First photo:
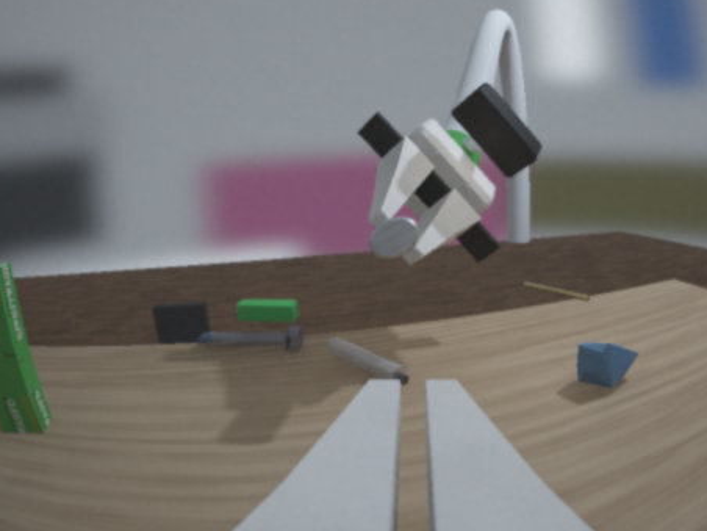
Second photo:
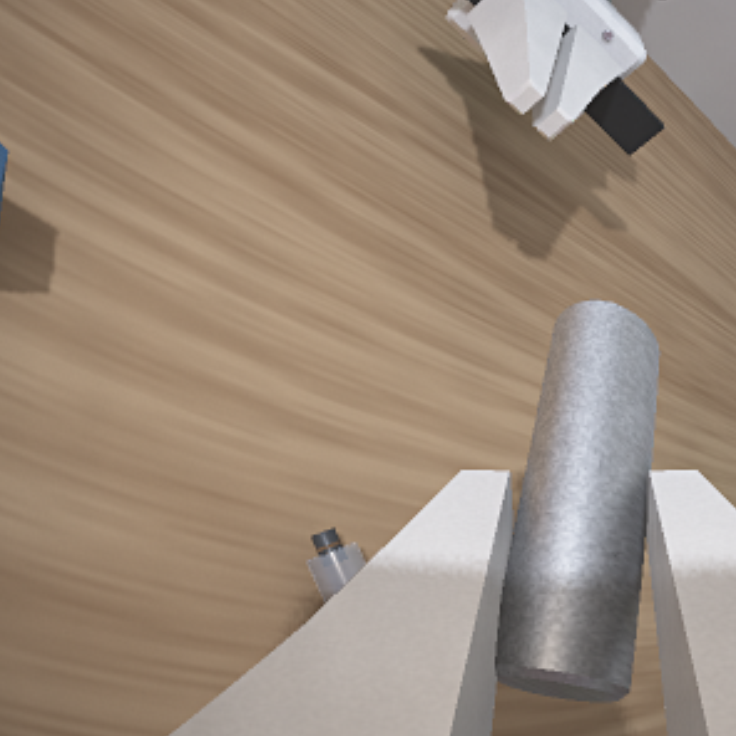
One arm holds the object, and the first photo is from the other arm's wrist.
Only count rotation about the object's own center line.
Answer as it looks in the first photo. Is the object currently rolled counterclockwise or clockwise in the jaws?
clockwise
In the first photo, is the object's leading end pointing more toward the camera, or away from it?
toward
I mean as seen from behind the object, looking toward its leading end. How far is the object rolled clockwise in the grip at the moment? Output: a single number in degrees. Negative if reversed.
-15
